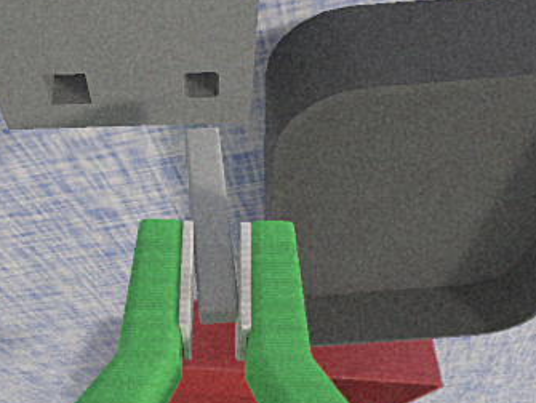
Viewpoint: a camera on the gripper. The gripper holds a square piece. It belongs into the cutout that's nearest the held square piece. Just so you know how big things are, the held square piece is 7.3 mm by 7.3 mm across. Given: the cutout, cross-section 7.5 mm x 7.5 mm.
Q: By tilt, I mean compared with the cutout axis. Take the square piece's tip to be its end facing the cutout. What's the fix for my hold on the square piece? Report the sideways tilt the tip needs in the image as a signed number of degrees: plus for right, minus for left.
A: 3°
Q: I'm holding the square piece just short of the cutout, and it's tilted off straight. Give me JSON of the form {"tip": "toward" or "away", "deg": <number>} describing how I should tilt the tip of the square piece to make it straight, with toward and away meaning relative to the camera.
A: {"tip": "away", "deg": 5}
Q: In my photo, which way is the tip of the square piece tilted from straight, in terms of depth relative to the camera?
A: Toward the camera
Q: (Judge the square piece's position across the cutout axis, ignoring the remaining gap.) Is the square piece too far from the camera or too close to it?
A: Too far from the camera, by 1.0 mm.
